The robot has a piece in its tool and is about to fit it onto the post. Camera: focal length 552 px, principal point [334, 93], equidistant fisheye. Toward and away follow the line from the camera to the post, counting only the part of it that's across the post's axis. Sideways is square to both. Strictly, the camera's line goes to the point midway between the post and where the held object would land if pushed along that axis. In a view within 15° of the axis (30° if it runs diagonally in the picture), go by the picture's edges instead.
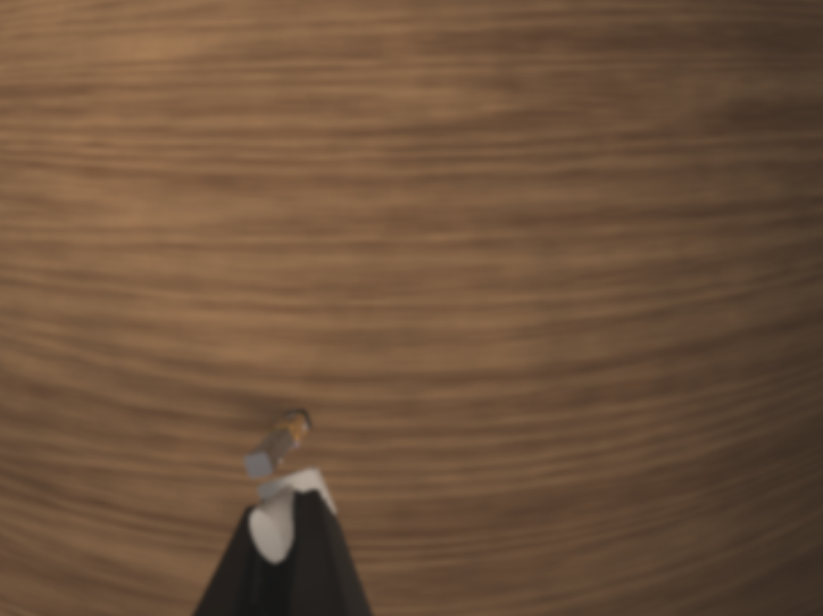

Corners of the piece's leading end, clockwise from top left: [263, 482], [316, 465], [337, 514], [283, 531]
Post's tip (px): [258, 465]
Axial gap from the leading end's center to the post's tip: 4.1 mm
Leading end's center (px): [300, 498]

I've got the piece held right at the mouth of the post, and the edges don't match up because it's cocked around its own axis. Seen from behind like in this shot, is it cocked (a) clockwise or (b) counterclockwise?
b

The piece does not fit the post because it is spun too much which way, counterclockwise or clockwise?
counterclockwise

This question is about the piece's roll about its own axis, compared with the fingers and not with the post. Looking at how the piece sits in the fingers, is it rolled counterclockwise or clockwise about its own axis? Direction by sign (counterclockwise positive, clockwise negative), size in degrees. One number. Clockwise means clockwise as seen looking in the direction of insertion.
1
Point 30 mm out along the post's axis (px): [234, 491]

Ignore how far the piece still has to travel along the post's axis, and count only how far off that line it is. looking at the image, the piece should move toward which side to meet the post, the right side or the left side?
the left side
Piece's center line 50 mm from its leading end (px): [275, 526]
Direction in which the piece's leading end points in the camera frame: [0.05, 0.56, 0.82]
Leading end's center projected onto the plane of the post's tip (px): [302, 494]

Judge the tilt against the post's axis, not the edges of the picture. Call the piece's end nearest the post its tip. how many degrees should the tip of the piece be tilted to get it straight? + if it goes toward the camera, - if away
+9°

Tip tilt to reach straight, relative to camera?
9° toward the camera.
